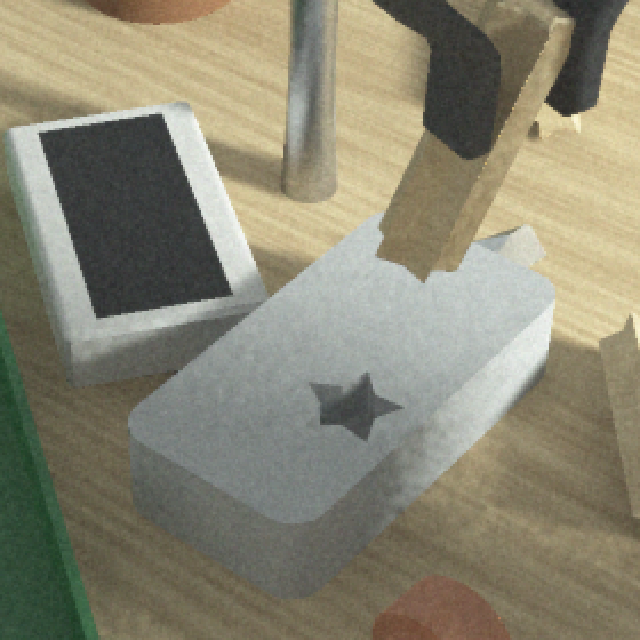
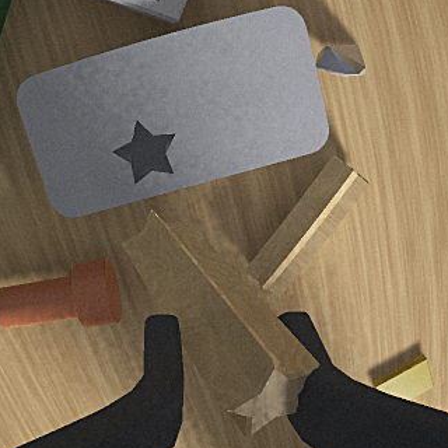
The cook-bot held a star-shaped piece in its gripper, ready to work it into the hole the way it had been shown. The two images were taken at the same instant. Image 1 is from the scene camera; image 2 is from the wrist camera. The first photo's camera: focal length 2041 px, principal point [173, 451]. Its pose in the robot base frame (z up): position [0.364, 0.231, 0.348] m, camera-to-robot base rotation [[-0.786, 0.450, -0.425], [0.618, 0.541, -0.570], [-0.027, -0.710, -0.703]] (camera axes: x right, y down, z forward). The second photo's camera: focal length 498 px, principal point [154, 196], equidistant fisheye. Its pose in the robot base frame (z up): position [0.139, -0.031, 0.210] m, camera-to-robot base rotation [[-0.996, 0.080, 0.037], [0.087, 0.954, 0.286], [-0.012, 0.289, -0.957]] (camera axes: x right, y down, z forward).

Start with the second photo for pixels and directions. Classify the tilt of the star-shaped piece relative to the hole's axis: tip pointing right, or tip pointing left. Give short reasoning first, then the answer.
Tip at [156, 240]
50 mm back along its center line: [256, 375]
If it were straight, that would be at [154, 361]
The difference has a component of 105.8 px right
At about 6.24 px/mm, that's 105.8 / 6.24 = 17.0 mm
Its rear end leans asin(17.0 / 50) = 20° that way, so its tip points left
So: left

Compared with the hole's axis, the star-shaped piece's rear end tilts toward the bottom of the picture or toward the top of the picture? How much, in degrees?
7 degrees down

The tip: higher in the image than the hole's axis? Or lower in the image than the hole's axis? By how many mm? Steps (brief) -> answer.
Tip at [156, 240], hole at [146, 153]
Gap along the axis ≈ 46.8 mm
Pushed straight in, it lands at [157, 188]
Its miss has a component of 35.1 px toward the bottom of the picture
Scale that way ≈ 2.94 px/mm
Offset = 35.1 / 2.94 = 11.9 mm
So: 11.9 mm lower

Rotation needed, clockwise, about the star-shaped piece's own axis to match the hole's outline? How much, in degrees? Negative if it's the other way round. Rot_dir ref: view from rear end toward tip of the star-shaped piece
-5
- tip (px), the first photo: [411, 257]
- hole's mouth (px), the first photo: [350, 405]
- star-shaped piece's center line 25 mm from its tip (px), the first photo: [463, 150]
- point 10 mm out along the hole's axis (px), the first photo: [352, 370]
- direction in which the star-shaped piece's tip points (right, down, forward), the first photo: [-0.32, 0.73, 0.60]
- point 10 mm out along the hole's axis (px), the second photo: [145, 159]
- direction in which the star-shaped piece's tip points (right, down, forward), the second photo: [-0.33, -0.38, 0.87]
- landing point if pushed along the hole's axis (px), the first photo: [398, 431]
